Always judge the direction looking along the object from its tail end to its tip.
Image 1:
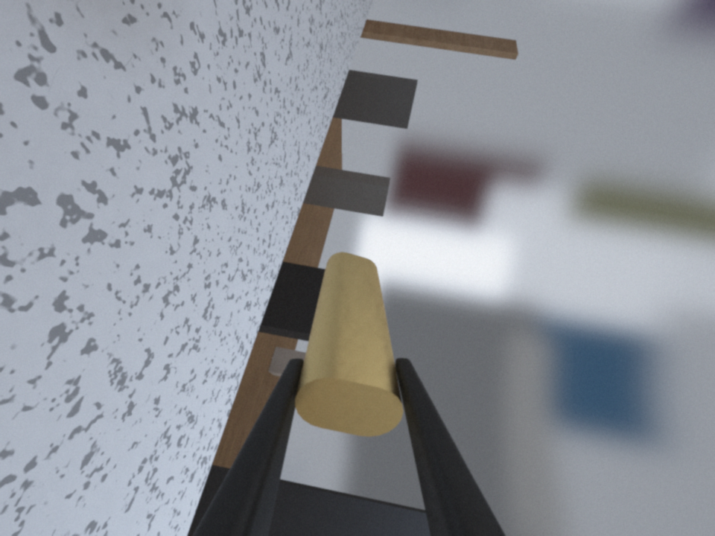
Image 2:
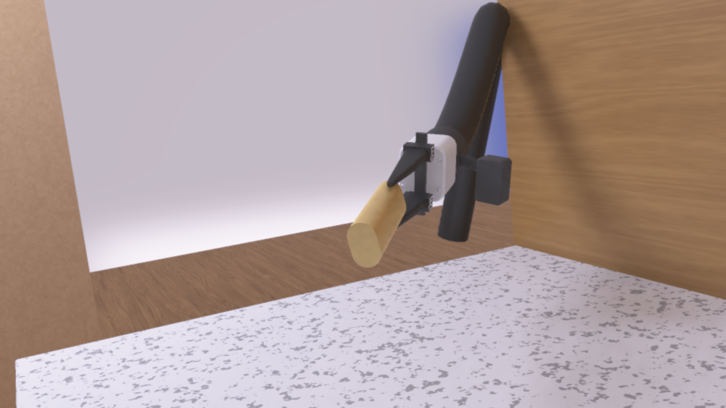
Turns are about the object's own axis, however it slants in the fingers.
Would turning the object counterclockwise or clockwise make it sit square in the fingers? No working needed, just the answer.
counterclockwise
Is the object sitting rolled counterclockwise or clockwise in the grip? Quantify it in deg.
clockwise, 16°
